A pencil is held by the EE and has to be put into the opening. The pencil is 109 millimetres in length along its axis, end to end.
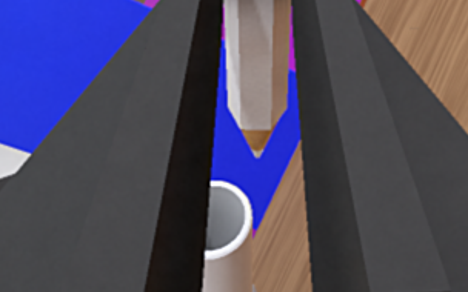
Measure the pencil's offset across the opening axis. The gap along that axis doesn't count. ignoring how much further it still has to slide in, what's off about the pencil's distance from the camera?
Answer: it's too far
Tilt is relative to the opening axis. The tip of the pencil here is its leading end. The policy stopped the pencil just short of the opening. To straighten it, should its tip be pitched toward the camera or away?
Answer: Its tip should be pitched toward the camera.
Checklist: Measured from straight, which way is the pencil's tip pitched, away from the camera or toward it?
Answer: The tip is pitched 2° away from the camera.
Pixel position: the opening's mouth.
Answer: [211, 217]
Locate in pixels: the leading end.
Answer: [257, 155]
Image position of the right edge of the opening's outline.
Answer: [245, 213]
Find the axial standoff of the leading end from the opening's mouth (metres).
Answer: 0.008 m
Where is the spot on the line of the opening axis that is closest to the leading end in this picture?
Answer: [209, 191]
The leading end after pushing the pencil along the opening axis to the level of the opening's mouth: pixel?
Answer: [257, 180]
